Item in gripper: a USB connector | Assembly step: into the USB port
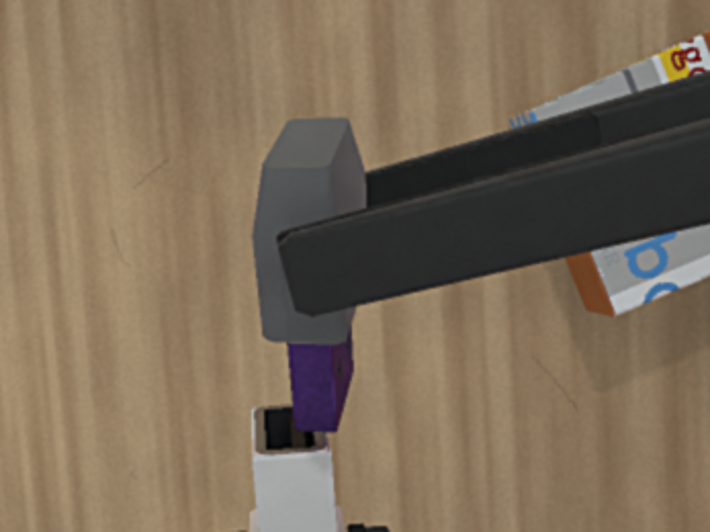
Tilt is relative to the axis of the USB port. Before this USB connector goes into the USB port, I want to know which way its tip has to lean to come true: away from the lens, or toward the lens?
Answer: Toward the lens
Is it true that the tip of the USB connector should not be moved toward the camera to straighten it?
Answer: No
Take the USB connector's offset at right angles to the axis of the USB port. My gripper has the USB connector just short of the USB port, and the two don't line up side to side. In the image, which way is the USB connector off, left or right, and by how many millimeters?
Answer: Right, 4.2 mm
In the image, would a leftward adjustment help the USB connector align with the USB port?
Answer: Yes
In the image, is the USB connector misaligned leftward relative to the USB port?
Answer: No
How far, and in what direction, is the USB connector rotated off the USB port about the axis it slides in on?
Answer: 15 degrees clockwise
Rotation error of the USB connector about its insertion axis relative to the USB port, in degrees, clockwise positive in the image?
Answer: +15
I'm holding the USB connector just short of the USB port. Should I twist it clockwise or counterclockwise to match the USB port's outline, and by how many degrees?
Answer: Counterclockwise, 15 degrees.
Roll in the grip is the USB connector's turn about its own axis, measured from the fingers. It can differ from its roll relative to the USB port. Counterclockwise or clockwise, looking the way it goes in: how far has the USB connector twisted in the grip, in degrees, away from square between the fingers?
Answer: clockwise, 13 degrees
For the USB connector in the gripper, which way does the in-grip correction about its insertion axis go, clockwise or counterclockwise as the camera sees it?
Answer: counterclockwise
